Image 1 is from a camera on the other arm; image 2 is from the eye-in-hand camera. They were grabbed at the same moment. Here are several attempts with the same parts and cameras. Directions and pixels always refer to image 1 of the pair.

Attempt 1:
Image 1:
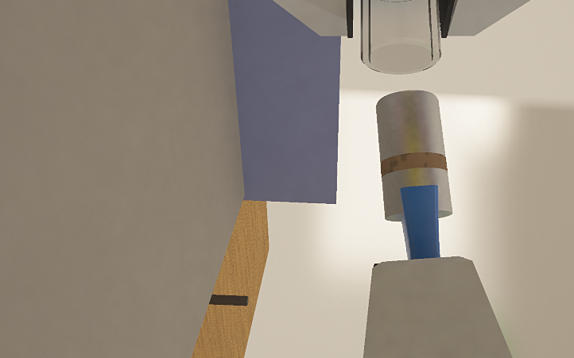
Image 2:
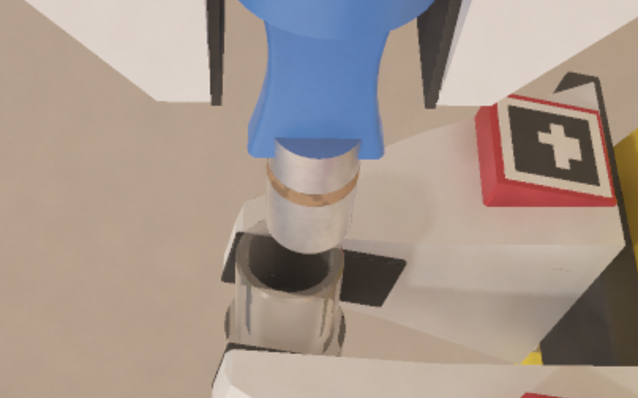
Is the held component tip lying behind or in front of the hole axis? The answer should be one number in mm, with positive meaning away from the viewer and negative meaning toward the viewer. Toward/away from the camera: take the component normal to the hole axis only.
-1.6

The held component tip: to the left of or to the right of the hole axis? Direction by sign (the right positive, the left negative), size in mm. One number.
+0.8
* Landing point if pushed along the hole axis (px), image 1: [405, 54]

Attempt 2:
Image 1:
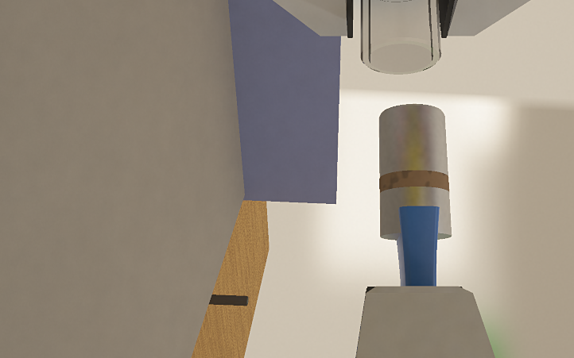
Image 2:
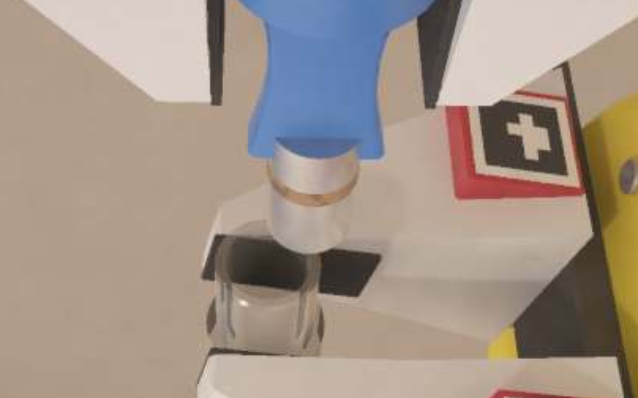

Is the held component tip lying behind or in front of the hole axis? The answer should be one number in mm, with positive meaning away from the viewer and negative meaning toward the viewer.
-4.2

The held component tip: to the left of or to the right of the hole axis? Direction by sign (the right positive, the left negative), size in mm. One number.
+1.4
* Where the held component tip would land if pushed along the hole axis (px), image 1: [409, 46]

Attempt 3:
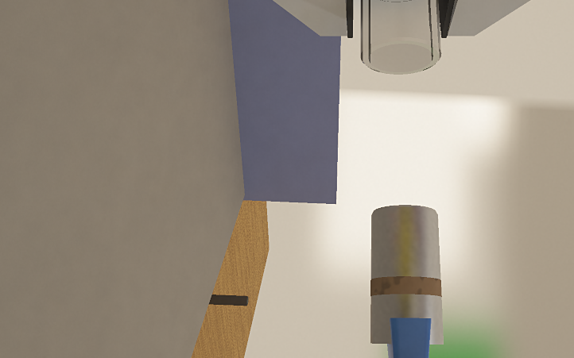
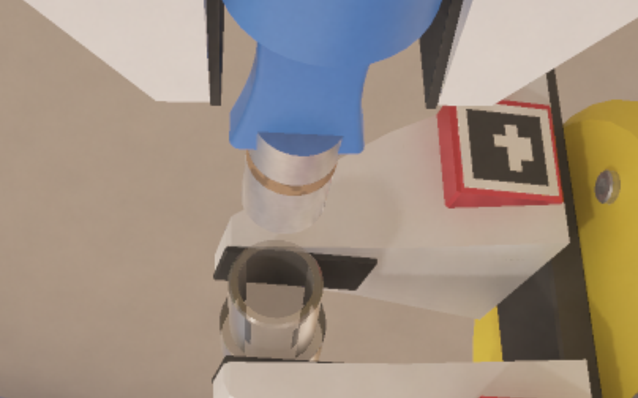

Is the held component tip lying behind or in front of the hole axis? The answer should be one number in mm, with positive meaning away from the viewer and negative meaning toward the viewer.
-0.1

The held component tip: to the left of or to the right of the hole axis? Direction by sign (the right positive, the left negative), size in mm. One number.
-0.1
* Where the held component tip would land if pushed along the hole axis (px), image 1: [400, 58]

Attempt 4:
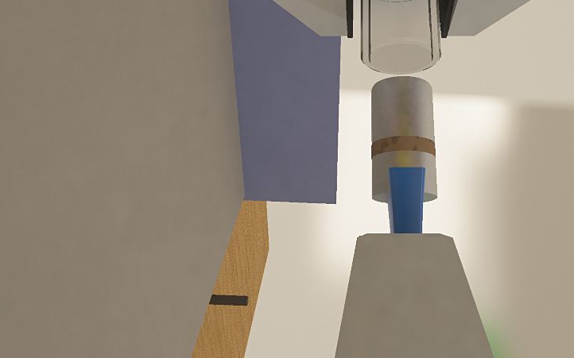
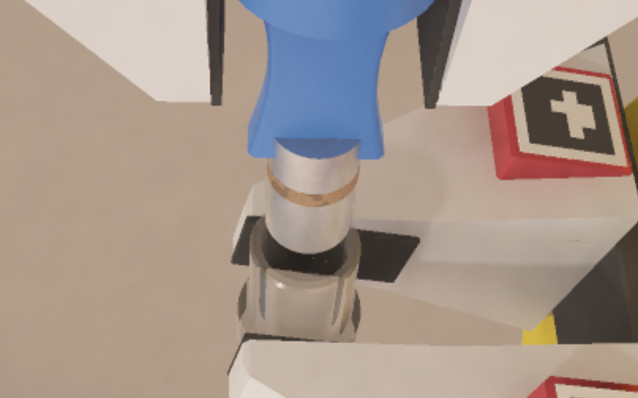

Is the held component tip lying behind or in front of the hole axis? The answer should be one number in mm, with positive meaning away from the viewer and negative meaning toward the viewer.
0.0

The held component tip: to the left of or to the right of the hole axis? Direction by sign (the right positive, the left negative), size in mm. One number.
0.0
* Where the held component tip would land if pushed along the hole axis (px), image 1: [400, 58]

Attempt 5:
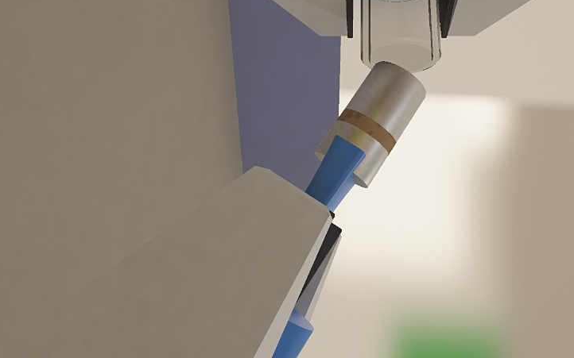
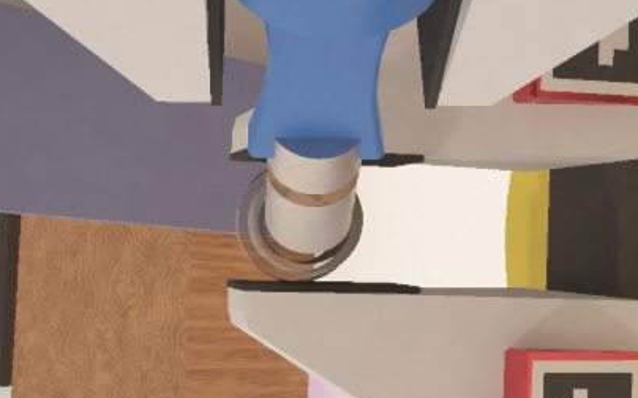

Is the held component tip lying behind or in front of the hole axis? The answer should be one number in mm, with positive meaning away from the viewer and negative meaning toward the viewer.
+0.3

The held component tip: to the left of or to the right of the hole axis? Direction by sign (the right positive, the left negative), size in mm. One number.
0.0
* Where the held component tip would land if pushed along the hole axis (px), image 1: [400, 59]

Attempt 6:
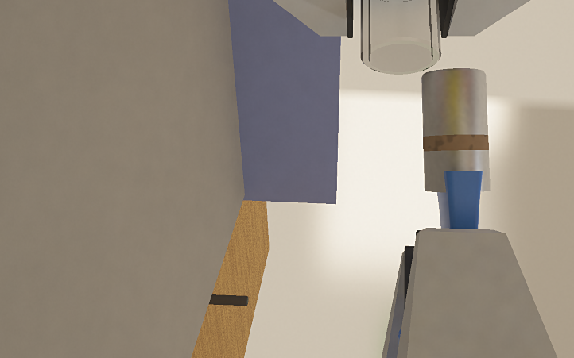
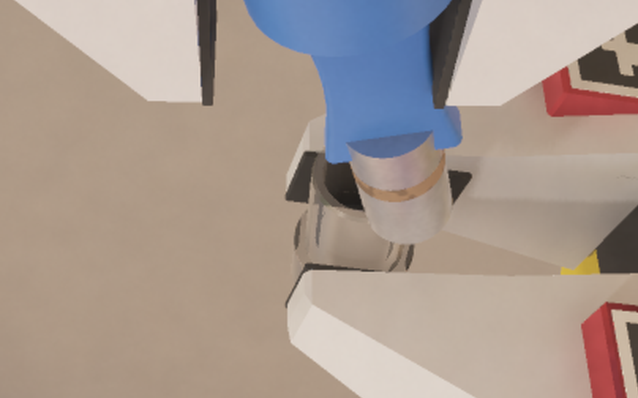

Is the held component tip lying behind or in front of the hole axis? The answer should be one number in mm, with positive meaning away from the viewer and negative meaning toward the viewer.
-3.1

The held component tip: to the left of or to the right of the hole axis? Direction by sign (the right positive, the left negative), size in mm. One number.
+8.1
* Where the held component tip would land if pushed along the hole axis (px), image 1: [451, 47]
